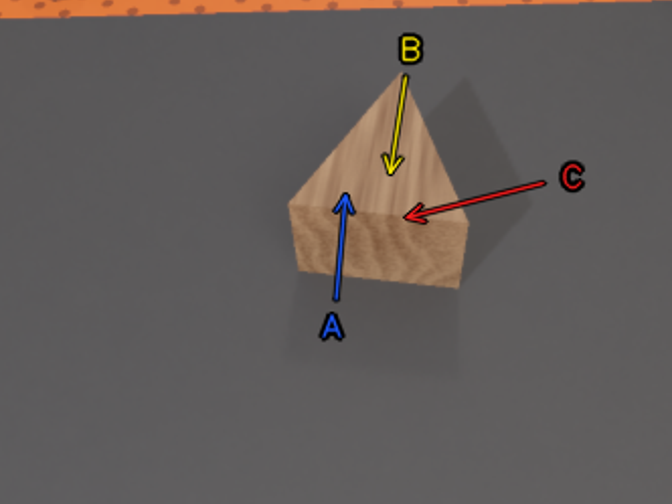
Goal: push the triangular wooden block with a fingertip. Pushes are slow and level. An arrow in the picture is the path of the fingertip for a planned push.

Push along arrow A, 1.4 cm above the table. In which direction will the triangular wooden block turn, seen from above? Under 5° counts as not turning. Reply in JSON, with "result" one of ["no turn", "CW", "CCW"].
{"result": "CW"}

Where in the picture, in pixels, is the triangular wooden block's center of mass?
[386, 197]

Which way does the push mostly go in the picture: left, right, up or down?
up

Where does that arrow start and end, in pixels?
From [336, 299] to [345, 195]
